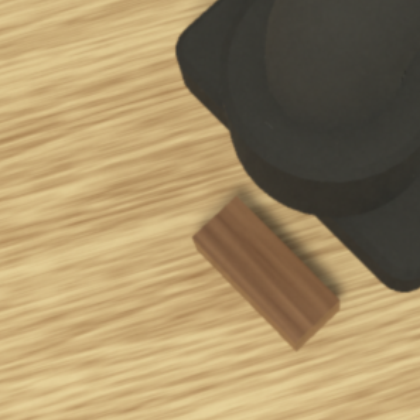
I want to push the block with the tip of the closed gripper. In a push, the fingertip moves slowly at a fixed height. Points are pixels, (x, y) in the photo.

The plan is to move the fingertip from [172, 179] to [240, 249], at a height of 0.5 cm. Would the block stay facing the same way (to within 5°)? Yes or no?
Yes
